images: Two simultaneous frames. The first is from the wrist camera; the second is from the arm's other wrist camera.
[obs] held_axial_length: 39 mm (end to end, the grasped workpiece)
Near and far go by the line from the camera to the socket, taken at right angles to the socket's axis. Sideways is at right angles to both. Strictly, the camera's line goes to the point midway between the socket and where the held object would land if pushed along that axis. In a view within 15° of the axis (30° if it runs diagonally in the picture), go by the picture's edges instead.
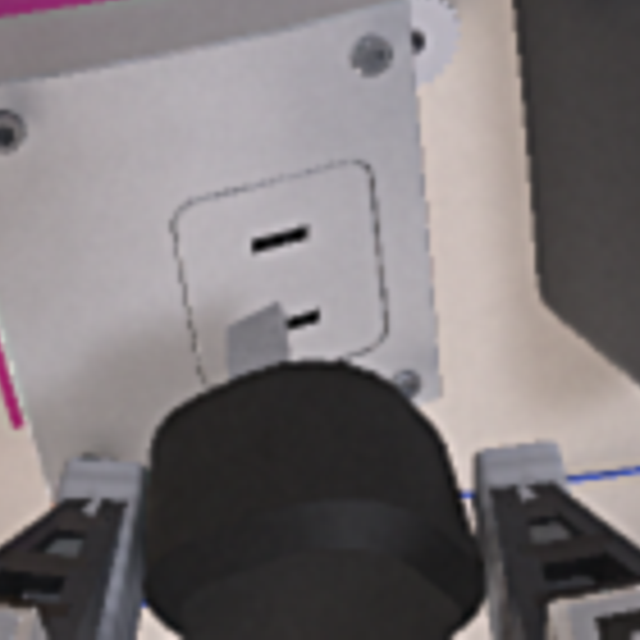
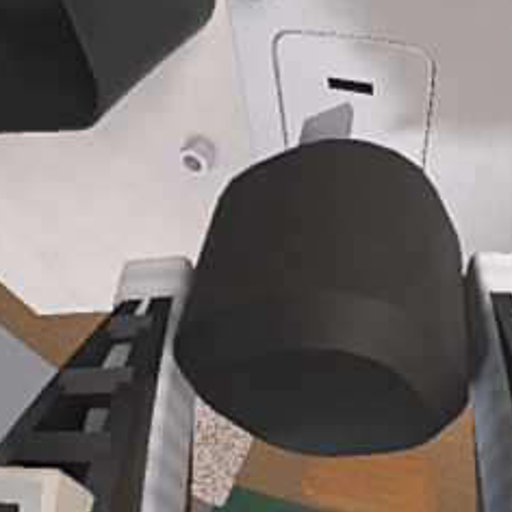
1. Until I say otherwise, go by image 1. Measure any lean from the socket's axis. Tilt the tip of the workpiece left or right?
Left
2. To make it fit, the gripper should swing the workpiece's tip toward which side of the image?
Left
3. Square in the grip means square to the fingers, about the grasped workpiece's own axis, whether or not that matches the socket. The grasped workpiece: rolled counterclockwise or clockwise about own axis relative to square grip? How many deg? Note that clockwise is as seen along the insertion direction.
28° counterclockwise
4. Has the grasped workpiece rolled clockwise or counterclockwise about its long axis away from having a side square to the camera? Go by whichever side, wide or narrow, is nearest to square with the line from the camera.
Counterclockwise
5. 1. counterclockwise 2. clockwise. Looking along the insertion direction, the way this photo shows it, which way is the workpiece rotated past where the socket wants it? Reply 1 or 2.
1
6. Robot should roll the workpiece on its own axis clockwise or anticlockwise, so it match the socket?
clockwise
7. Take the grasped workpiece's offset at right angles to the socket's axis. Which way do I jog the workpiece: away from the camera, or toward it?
toward
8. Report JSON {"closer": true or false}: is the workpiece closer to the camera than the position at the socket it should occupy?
{"closer": false}
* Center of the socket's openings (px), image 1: [286, 282]
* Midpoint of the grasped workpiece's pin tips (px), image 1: [287, 351]
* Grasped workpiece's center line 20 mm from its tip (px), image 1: [303, 477]
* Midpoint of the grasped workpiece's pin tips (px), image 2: [351, 148]
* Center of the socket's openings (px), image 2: [351, 120]
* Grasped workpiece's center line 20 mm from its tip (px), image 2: [339, 256]
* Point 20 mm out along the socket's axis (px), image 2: [298, 203]
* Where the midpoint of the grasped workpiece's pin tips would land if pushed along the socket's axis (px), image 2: [374, 112]
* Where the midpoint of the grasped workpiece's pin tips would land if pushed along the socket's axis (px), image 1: [258, 306]
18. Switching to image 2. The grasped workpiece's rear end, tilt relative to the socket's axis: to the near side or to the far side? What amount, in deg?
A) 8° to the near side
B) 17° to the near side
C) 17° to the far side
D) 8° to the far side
A
